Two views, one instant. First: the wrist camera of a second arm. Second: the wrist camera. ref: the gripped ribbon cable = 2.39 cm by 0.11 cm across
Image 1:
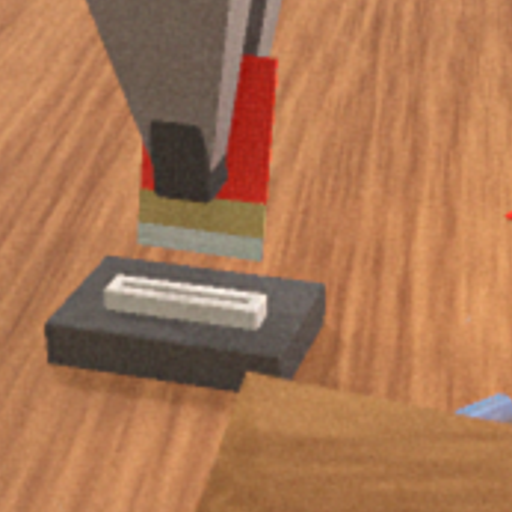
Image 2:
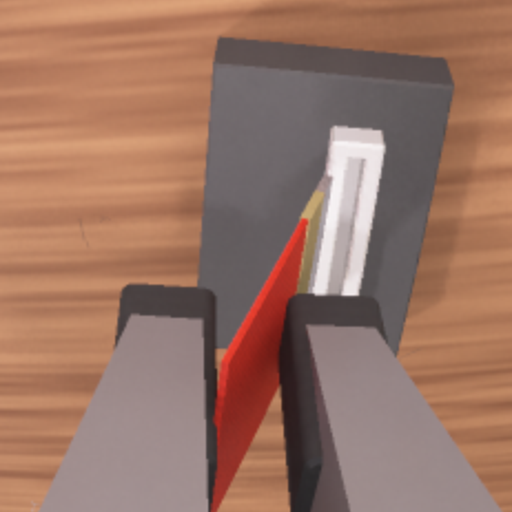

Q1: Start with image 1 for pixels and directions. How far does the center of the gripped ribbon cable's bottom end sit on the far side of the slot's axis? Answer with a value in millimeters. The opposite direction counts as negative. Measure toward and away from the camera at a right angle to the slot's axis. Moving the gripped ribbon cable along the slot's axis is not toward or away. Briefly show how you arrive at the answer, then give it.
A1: Image 1: leading end at (199, 252), slot at (184, 291)
Image 2: leading end at (314, 259), slot at (343, 244)
Let g be the gap along the axis, d the offset away from image 1's camera, and s the offset to the right in image 1
s ≈ 2.9 mm
In image 1 it looks 6.9 mm out along the axis: 0.89 g + 0.45 d = 6.9
In image 2 it looks -3.5 mm across the axis (right is positive): -0.98 d - 0.19 s = -3.5
Solving: g = 6.2 mm, d = 3.0 mm
=> 3.0

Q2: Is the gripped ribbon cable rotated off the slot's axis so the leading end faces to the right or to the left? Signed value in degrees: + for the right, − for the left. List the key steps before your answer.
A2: Leading end at (199, 252)
10 mm back along its center line: (202, 196)
If it were straight, that would be at (196, 200)
The difference has a component of 6.0 px to the right
At about 5.63 px/mm, that's 6.0 / 5.63 = 1.1 mm
Its tail end leans asin(1.1 / 10) = 6° that way, so its leading end points to the left
=> -6

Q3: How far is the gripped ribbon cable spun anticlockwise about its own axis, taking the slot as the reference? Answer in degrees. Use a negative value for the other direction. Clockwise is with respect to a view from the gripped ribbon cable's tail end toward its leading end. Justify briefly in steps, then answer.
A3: Across its leading end, its midline runs from (138, 243) to (261, 261)
Matched to the slot, that would run from (137, 243) to (262, 260)
So it's rolled about 1° clockwise
=> -1

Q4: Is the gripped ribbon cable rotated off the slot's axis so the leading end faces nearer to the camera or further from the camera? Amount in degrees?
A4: nearer, 15°
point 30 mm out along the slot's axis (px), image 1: (176, 131)
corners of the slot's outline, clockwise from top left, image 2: (348, 159), (365, 160), (338, 319), (322, 318)
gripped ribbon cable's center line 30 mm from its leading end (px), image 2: (230, 422)
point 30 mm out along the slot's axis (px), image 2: (351, 410)
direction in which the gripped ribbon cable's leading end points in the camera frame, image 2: [0.35, -0.38, 0.85]
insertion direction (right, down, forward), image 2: [0.09, -0.43, 0.90]
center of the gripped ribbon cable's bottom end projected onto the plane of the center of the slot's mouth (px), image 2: (314, 230)
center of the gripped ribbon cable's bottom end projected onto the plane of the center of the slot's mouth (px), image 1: (200, 283)

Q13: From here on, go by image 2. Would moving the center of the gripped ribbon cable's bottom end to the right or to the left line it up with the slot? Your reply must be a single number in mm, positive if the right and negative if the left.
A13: 3.6
